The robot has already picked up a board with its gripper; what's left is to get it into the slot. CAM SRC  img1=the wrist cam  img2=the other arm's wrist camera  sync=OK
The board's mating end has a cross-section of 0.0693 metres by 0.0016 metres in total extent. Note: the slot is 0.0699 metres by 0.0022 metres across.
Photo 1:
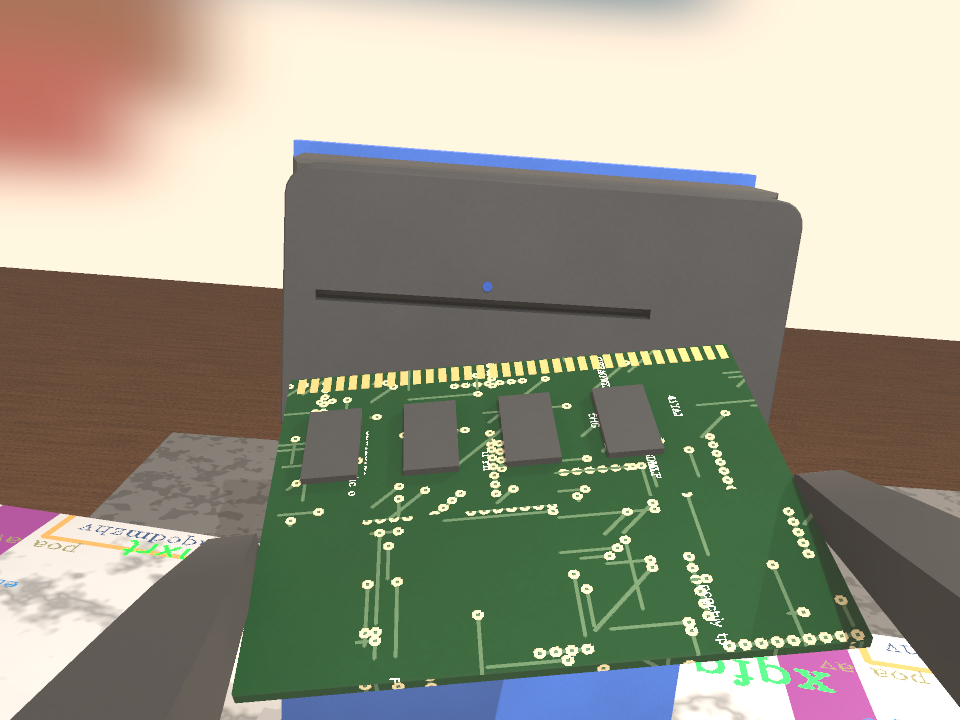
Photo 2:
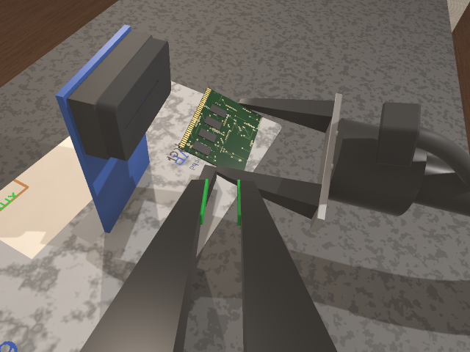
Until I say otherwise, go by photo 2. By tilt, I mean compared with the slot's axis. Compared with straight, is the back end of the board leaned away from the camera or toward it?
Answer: Away from the camera
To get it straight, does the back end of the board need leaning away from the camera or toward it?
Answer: Toward the camera
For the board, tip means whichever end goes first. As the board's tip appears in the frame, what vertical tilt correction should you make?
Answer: Tip tilted down
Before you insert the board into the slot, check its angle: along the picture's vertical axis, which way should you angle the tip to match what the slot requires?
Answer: Down
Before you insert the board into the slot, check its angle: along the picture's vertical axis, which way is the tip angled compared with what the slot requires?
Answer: Up
